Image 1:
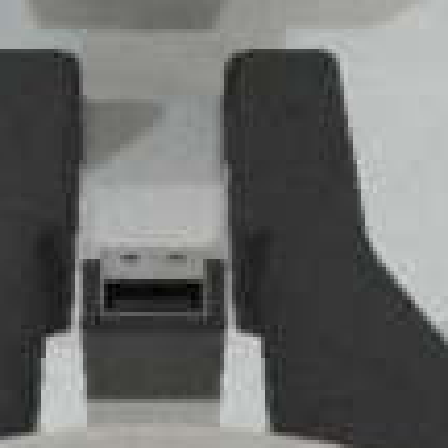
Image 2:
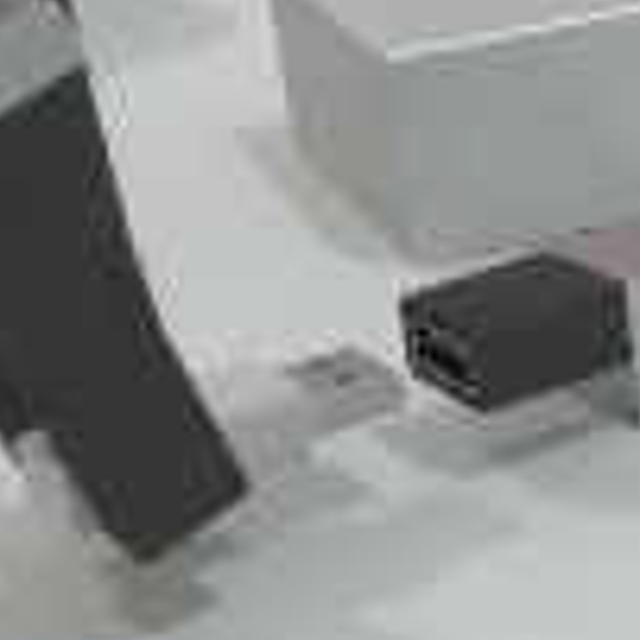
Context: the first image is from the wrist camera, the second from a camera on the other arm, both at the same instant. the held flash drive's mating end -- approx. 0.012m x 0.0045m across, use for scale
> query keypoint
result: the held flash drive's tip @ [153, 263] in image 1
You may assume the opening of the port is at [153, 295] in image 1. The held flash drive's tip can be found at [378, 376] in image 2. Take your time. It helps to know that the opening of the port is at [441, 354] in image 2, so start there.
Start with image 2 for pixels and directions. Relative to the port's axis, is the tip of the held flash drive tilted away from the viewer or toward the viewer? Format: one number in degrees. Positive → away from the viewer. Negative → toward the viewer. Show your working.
If it were straight, the held flash drive would be seen about 66° from end-on
It's seen about 66° from end-on
Its tail end leans 66 - 66 = 0°
Answer: 0

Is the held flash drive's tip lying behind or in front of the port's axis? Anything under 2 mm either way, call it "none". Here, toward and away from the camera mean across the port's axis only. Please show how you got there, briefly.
Image 2: tip at [378, 376], port at [441, 354]
Image 1: tip at [153, 263], port at [153, 295]
Let g be the gap along the axis, d the offset away from image 2's camera, and s the offset downward in image 2
s ≈ 0.0 mm
In image 2 it looks 7.5 mm out along the axis: 0.9 g + 0.43 d = 7.5
In image 1 it looks 0.0 mm across the axis (right is positive): 0.91 d - 0.41 s = 0.0
Solving: g = 8.3 mm, d = 0.0 mm
Answer: none
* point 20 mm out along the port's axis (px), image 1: [153, 214]
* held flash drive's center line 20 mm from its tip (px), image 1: [153, 175]
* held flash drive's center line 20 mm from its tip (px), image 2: [219, 430]
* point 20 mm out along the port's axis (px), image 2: [287, 407]
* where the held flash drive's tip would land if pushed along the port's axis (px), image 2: [441, 354]
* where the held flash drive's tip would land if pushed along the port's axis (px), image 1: [153, 295]
